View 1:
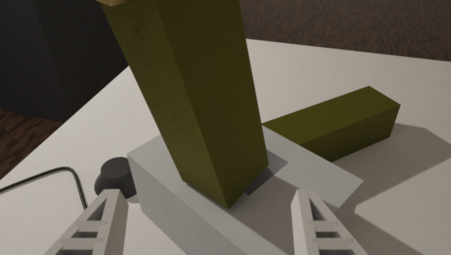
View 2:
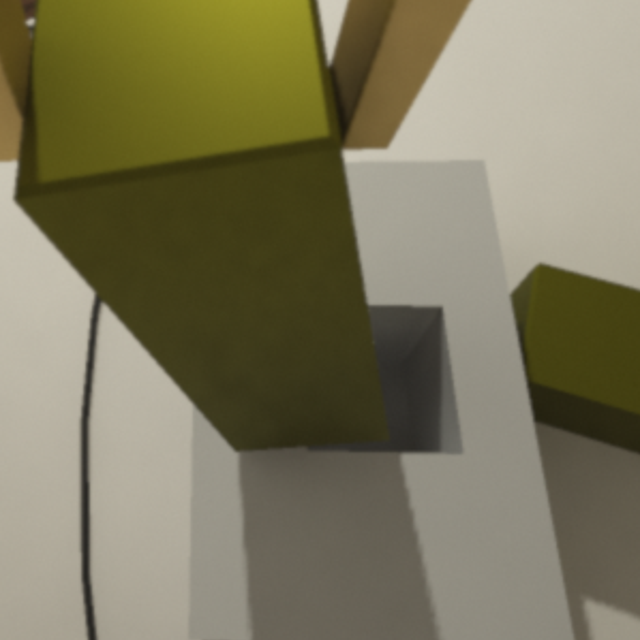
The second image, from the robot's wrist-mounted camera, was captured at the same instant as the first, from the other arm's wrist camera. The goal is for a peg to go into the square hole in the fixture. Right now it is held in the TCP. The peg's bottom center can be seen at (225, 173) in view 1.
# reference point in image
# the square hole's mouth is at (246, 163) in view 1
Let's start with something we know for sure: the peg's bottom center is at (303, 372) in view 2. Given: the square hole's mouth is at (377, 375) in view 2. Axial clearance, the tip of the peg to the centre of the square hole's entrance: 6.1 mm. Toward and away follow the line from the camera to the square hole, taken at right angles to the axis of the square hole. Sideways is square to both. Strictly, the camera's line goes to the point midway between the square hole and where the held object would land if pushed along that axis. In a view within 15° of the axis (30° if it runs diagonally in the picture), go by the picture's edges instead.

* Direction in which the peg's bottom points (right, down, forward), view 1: [0.20, 0.71, 0.67]

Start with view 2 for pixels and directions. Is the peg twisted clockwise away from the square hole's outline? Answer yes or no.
No

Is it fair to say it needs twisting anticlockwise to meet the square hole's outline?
No
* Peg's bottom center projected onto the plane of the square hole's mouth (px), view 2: (301, 377)

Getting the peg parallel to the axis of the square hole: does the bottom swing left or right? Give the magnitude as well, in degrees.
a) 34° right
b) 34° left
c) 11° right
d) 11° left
d
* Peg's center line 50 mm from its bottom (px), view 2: (275, 305)
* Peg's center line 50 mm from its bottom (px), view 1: (207, 118)
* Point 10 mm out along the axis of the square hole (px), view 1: (246, 152)
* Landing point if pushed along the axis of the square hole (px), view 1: (225, 180)
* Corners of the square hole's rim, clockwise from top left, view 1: (204, 164), (244, 136), (288, 162), (248, 195)

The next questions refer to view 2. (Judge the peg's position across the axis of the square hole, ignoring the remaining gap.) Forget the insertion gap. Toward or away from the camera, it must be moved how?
Away from the camera

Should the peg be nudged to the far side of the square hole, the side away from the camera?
Yes

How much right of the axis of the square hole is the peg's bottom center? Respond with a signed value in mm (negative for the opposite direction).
-19

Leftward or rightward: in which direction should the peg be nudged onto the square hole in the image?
Rightward
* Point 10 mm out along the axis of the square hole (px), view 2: (382, 366)
